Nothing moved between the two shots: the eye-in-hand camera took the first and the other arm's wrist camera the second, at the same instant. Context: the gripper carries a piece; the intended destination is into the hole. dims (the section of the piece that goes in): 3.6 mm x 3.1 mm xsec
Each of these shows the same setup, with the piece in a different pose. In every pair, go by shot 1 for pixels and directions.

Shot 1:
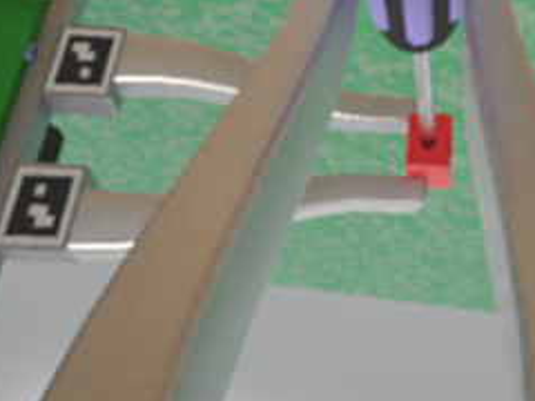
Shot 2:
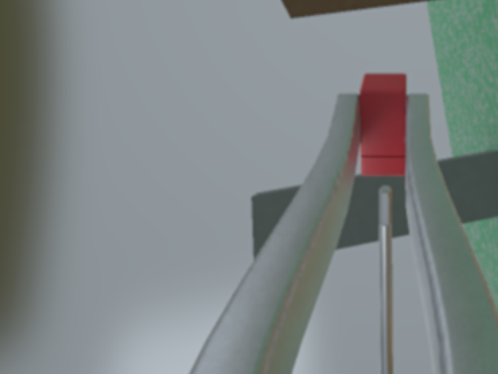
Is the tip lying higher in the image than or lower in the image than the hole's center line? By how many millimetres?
Higher, 0.1 mm
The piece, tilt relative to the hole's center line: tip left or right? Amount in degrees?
0°
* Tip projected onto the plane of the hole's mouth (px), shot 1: [429, 139]

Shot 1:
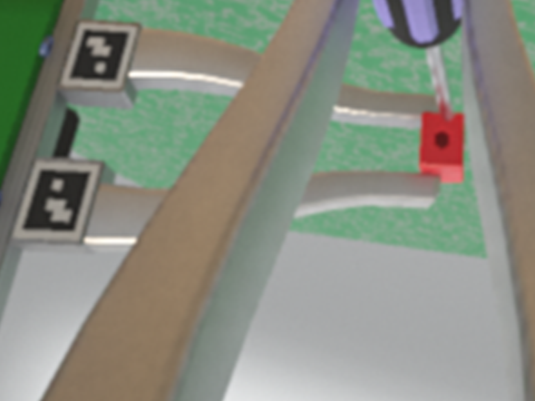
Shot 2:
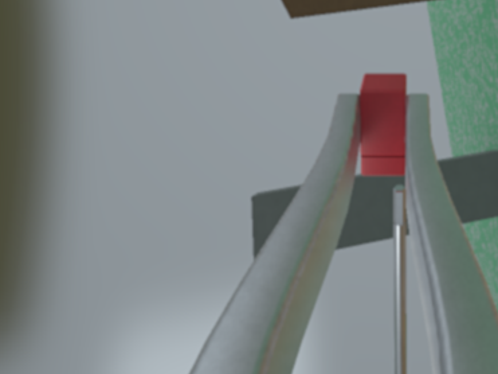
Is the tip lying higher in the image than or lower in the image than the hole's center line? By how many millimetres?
Higher, 3.9 mm
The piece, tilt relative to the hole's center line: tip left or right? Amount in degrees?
Right, 2°
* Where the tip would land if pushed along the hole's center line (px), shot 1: [447, 121]

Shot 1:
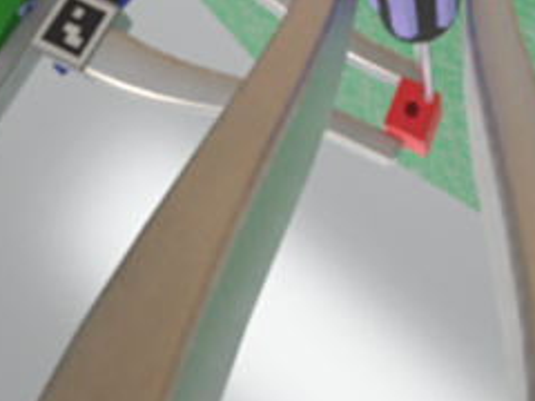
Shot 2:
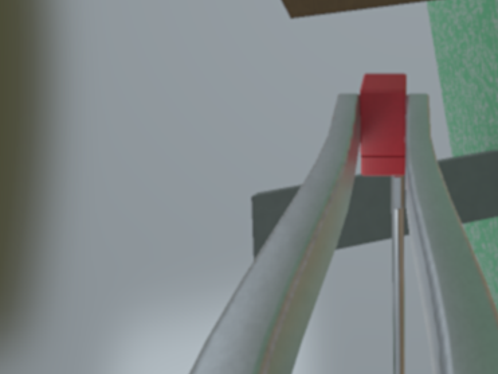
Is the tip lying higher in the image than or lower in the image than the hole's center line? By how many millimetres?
Higher, 1.9 mm
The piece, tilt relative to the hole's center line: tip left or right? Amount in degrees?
Left, 1°
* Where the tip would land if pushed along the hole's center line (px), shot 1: [429, 99]

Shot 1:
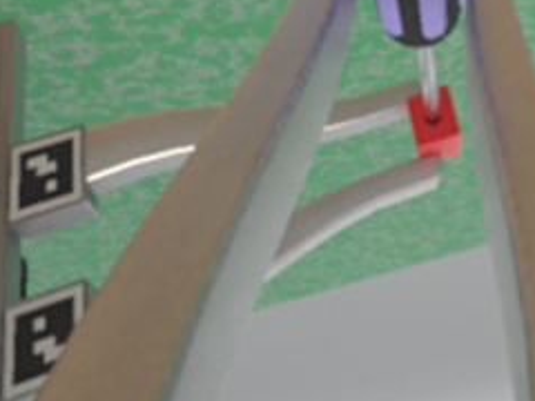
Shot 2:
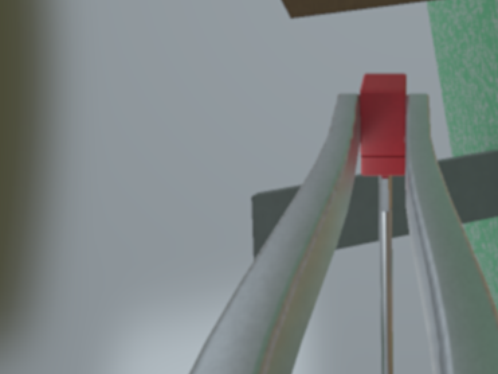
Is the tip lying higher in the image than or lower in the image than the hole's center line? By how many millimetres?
Higher, 0.1 mm
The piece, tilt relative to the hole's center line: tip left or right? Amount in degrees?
0°
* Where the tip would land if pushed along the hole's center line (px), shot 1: [433, 115]

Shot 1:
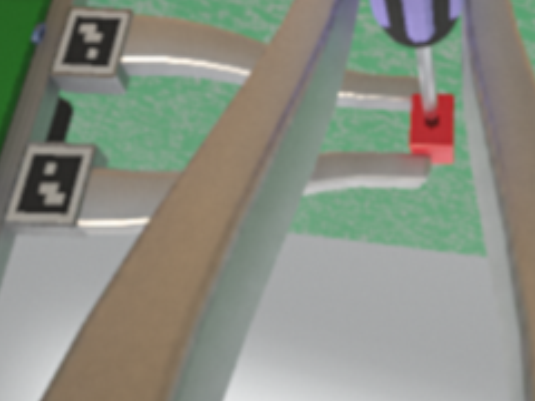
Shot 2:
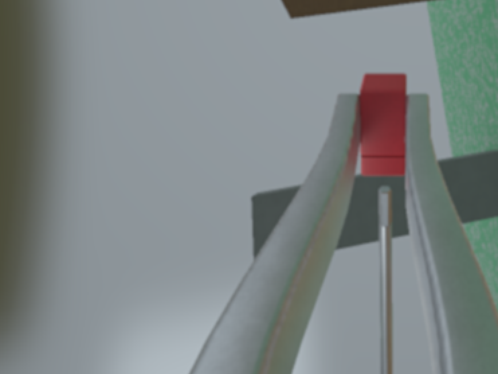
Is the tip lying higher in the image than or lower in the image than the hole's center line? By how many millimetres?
0.0 mm
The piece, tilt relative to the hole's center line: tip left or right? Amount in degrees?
0°
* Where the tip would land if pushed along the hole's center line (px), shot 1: [432, 119]
